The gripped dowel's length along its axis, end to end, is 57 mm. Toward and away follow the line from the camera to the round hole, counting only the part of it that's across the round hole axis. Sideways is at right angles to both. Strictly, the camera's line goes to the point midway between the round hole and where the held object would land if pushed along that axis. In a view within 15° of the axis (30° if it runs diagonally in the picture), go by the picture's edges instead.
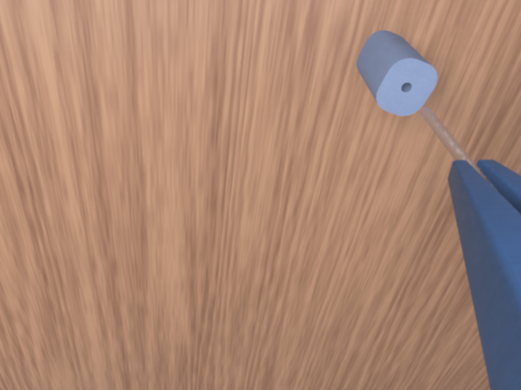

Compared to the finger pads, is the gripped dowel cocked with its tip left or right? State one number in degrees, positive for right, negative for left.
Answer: 0
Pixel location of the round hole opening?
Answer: [406, 87]
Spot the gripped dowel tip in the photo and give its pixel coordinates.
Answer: [425, 111]
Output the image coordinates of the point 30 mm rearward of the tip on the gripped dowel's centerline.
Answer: [458, 153]
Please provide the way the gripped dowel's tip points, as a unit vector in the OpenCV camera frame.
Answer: [-0.04, -0.56, 0.83]
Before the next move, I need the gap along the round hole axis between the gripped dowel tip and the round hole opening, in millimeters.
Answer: 22.8 mm
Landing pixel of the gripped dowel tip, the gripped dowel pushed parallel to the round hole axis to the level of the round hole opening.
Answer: [406, 87]
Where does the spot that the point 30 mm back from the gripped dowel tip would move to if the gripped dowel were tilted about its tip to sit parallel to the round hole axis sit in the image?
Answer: [458, 153]
